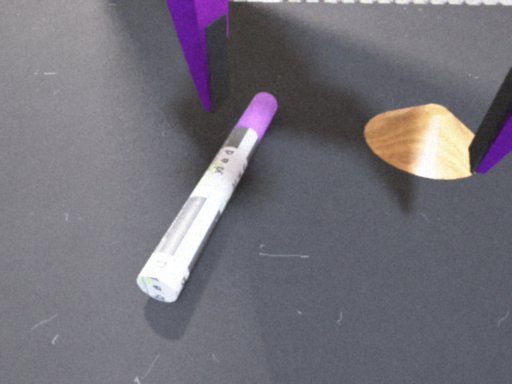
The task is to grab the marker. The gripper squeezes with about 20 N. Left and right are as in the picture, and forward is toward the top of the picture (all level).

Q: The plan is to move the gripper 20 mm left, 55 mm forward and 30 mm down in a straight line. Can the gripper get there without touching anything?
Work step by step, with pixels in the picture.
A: Path of the gripper's tip: (334, 130) to (274, 119)
Height above the table: 45 mm to 15 mm
Nothing is in the way.
Answer: Yes
